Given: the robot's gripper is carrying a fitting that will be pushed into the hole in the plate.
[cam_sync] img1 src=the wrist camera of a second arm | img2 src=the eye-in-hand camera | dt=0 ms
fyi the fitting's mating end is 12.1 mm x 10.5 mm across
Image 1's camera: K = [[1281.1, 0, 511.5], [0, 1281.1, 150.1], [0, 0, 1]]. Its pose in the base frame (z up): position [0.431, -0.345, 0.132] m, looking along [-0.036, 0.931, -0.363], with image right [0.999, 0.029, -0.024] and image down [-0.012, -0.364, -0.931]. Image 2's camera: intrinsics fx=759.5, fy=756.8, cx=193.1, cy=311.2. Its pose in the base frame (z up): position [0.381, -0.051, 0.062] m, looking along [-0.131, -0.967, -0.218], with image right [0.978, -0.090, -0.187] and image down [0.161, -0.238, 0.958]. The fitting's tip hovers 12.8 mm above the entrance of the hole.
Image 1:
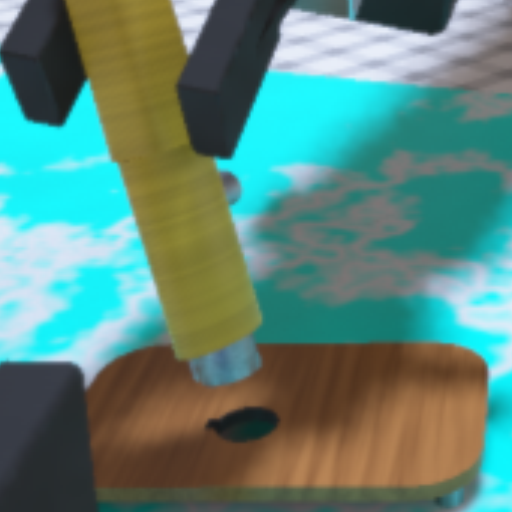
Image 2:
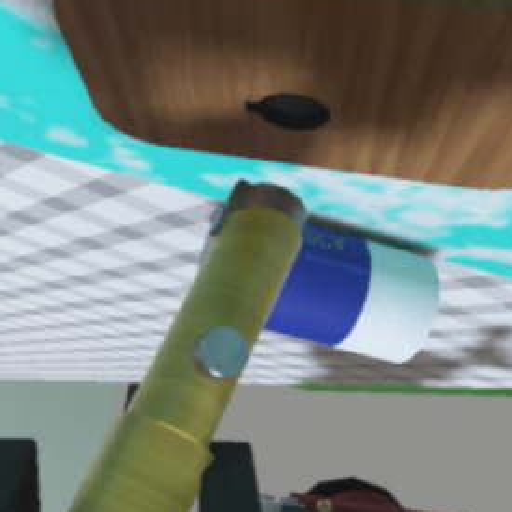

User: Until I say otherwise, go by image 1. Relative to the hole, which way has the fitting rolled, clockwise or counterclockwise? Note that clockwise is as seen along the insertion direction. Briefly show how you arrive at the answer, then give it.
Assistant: Across its tip, its midline runs from [204, 377] to [259, 371]
Matched to the hole, that would run from [199, 381] to [264, 366]
So it's rolled about 21° clockwise
Answer: Clockwise

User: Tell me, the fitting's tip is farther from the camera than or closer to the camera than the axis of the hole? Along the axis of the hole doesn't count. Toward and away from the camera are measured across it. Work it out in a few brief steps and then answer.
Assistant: Image 1: tip at [231, 374], hole at [247, 424]
Image 2: tip at [276, 203], hole at [292, 112]
Let g be the gap along the axis, d the offset away from image 1's camera, and s the offset to the right in image 1
s ≈ -1.6 mm
In image 1 it looks 8.5 mm out along the axis: 0.85 g + 0.53 d = 8.5
In image 2 it looks 13.5 mm out along the axis: 0.88 g - 0.45 d - 0.16 s = 13.5
Solving: g = 12.8 mm, d = -4.4 mm
Answer: Closer

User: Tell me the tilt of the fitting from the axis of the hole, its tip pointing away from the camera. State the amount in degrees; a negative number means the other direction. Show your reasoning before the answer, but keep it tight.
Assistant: If it were straight, the fitting would be seen about 60° from end-on
It's seen about 75° from end-on
Its tail end leans 75 - 60 = 15° farther from the camera, so its tip points closer to the camera
Answer: -15

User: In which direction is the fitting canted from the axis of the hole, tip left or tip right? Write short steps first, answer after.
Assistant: Tip at [231, 374]
50 mm back along its center line: [145, 87]
If it were straight, that would be at [197, 92]
The difference has a component of 53.4 px left
At about 6.54 px/mm, that's 53.4 / 6.54 = 8.2 mm
Its tail end leans asin(8.2 / 50) = 9° that way, so its tip points right
Answer: Right

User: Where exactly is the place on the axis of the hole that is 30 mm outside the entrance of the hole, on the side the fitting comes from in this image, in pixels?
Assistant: [229, 270]

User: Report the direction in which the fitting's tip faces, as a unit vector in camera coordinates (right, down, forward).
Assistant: [0.24, 0.96, 0.16]

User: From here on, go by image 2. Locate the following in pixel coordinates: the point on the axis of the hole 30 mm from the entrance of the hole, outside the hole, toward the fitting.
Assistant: [258, 304]

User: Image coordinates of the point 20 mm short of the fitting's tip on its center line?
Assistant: [222, 313]

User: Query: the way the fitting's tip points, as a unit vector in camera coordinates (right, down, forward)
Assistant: [0.42, -0.83, 0.37]

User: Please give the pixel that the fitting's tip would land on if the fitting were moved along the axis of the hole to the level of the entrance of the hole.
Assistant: [289, 127]

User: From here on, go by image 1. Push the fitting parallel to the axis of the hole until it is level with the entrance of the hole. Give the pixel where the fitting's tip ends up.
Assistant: [239, 439]

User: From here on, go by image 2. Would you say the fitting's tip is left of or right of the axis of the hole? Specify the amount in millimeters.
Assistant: 0.1 mm left
